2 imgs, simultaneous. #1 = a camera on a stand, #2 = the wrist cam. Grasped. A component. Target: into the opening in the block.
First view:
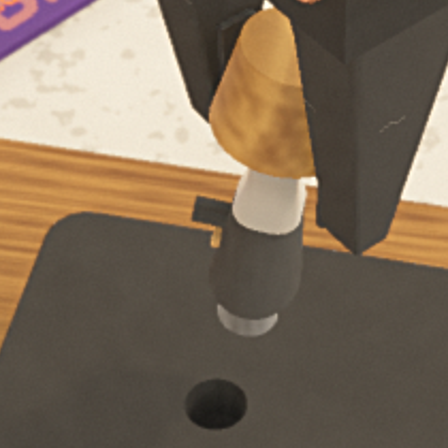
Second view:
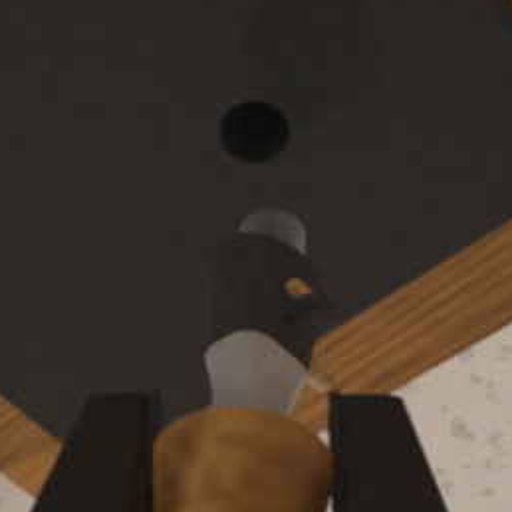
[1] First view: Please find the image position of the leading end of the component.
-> (246, 314)

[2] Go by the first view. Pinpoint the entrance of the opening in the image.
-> (215, 404)

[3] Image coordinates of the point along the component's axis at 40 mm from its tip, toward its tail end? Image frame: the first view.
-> (294, 77)

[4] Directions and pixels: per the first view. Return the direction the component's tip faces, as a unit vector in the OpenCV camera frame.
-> [-0.11, 0.62, 0.78]

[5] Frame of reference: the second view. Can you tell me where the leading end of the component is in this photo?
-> (272, 233)

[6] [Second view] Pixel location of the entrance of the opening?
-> (254, 132)

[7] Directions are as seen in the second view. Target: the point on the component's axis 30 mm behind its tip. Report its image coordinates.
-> (246, 441)

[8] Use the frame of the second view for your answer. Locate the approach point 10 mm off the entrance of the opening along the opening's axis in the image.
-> (253, 176)

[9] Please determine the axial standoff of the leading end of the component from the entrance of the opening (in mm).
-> 10.8 mm

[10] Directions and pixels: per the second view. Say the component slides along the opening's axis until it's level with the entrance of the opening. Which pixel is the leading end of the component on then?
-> (273, 184)

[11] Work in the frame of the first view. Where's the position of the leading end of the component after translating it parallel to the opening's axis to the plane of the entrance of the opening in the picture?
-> (248, 367)

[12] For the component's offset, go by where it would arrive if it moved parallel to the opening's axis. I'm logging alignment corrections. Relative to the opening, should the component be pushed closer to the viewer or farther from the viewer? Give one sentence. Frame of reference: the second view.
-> It should be pushed closer to the viewer.

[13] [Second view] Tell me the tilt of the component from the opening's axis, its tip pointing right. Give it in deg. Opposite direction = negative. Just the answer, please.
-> 4.2

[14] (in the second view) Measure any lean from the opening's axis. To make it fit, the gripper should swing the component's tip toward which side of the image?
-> Left

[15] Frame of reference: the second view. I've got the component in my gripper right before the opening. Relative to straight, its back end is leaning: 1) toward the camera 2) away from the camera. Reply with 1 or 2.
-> 2

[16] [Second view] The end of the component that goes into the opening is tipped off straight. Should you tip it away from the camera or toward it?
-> away

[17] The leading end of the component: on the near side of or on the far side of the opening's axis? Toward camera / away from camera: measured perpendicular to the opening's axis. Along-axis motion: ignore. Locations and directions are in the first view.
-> far side

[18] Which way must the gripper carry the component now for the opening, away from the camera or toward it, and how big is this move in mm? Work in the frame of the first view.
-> Toward the camera, 5.8 mm.
